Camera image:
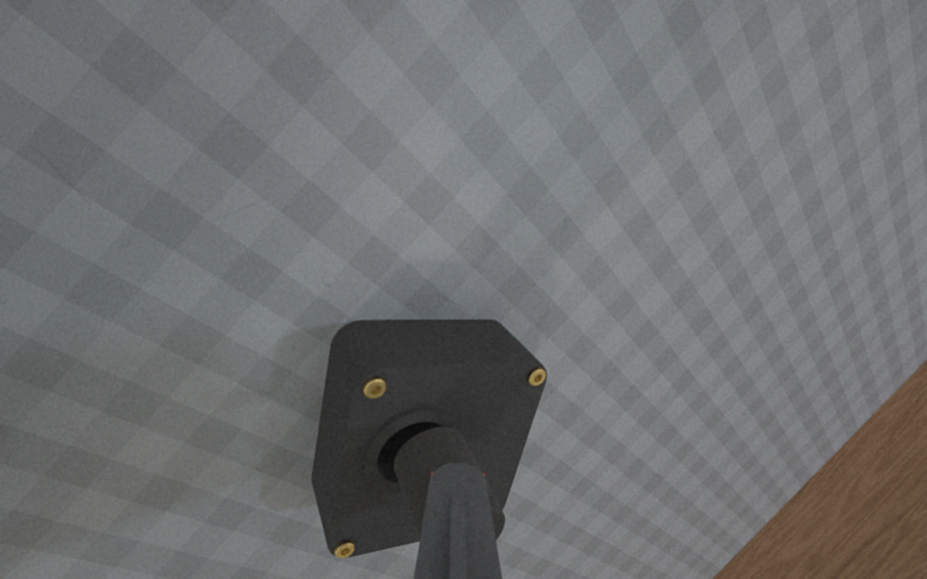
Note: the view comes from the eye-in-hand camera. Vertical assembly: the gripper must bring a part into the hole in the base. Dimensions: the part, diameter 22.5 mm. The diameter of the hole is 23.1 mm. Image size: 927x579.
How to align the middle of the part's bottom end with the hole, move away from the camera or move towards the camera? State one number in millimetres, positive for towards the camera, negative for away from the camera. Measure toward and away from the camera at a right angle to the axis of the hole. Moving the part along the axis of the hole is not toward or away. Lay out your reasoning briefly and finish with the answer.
Leading end at (430, 455), hole at (414, 453)
Gap along the axis ≈ 1.8 mm
Pushed straight in, it lands at (428, 451)
Its miss has a component of 4.9 px away from the camera
Scale that way ≈ 2.28 px/mm
Offset = 4.9 / 2.28 = 2.1 mm
So: 2.1

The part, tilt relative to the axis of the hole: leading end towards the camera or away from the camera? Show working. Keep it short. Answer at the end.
If it were straight, the part would be seen about 49° from end-on
It's seen about 54° from end-on
Its rear end leans 54 - 49 = 5° away from the camera, so its leading end points towards the camera
So: Towards
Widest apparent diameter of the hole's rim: 79 px
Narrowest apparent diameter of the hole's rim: 53 px
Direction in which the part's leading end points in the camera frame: [-0.38, -0.51, 0.77]
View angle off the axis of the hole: 48 degrees
